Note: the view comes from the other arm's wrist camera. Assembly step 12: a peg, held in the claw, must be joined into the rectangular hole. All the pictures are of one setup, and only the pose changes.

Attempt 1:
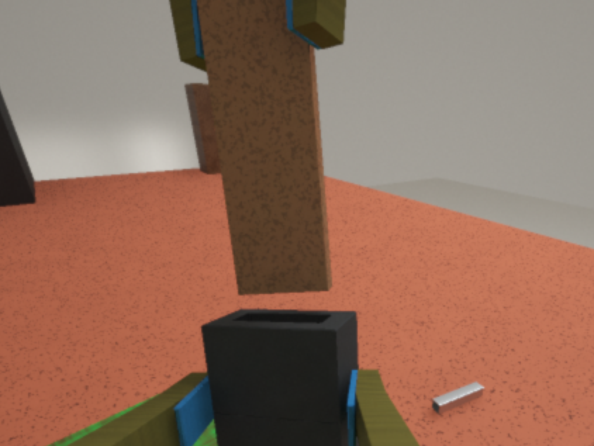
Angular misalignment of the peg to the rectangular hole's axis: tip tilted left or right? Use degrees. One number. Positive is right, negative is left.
+1.6
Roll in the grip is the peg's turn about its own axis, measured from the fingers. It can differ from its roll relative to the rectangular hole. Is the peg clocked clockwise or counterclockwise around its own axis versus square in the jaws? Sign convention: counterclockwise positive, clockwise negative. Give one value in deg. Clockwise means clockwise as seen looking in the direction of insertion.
+24.3
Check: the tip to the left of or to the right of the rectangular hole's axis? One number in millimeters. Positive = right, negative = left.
+1.8

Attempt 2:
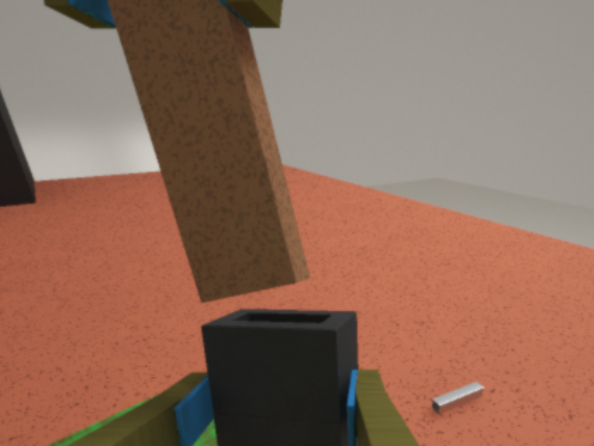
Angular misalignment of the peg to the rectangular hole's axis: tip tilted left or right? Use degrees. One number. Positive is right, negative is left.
+9.9
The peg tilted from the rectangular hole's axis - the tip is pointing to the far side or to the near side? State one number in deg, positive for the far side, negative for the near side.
-6.0
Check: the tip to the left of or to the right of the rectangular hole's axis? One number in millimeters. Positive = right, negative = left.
-6.4

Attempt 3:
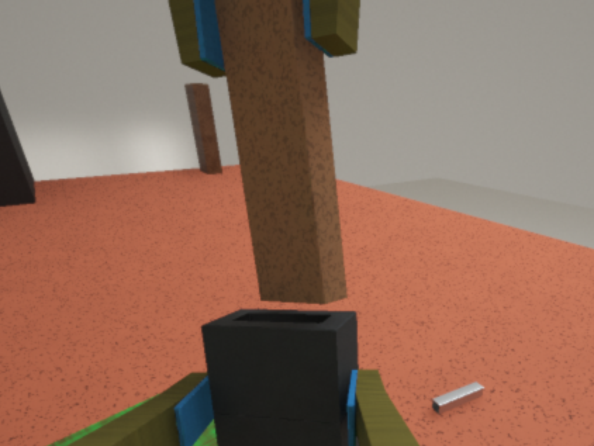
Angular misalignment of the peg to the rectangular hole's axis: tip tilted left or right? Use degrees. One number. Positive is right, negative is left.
+3.3
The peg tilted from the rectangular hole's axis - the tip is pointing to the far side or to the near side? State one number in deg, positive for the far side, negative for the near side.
-1.6
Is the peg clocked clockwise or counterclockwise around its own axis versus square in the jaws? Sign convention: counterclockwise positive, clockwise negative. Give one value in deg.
-16.4
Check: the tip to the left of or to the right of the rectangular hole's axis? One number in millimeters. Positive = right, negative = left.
+6.1

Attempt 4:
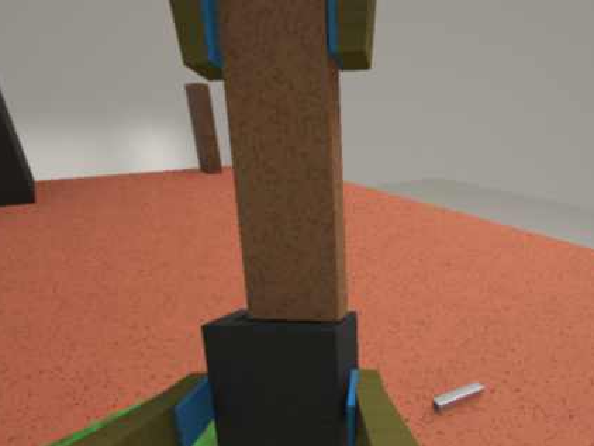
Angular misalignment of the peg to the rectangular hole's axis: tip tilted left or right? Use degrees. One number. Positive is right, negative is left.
0.0
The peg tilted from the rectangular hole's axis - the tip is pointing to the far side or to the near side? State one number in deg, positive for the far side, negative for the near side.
0.0
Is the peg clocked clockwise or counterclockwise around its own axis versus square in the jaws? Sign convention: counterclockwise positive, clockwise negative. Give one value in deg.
-4.9
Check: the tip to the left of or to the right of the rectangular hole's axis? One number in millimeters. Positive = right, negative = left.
+4.6

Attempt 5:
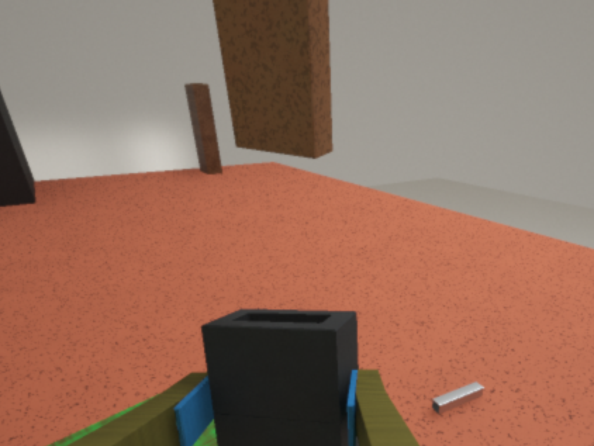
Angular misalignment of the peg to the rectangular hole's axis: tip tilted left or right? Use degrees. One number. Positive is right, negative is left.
+1.6
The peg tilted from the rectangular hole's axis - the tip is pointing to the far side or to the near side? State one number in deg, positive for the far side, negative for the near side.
+21.4
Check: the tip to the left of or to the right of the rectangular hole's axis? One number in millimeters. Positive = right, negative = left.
+4.0

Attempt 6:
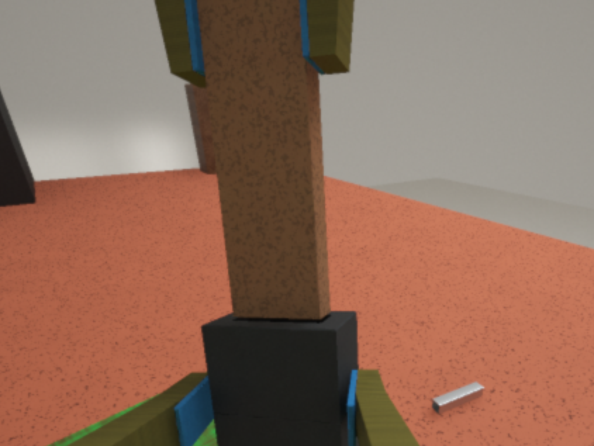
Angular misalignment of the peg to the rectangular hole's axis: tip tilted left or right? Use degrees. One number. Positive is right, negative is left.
0.0
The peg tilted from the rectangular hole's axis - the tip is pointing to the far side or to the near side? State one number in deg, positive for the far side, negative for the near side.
0.0
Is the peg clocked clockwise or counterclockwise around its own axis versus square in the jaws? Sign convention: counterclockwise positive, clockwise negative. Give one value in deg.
0.0
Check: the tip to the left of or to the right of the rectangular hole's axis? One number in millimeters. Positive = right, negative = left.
0.0

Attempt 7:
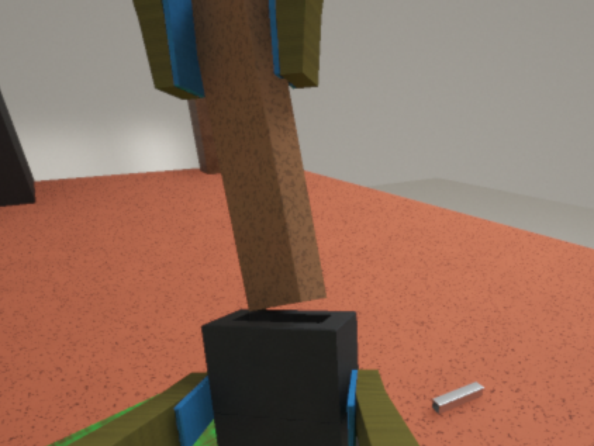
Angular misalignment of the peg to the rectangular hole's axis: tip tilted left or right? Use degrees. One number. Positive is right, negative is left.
+6.2
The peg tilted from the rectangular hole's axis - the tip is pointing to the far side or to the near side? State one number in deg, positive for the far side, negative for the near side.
-11.0
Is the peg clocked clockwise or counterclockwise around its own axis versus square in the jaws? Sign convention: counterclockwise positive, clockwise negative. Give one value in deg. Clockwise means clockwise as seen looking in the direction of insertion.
-30.1
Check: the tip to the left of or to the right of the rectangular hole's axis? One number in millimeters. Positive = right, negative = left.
+1.3

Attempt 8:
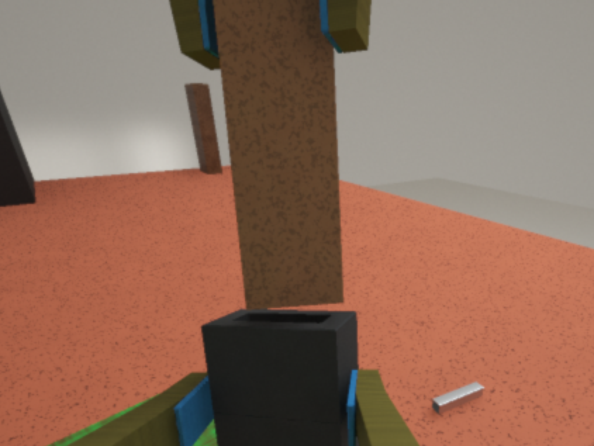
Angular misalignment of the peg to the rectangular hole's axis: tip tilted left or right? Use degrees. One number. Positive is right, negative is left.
0.0
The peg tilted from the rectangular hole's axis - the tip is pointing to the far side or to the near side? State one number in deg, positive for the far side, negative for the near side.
0.0
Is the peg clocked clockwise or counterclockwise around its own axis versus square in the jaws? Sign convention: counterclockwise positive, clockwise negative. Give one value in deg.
+26.9
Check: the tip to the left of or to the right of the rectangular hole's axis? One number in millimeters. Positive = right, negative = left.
+3.8
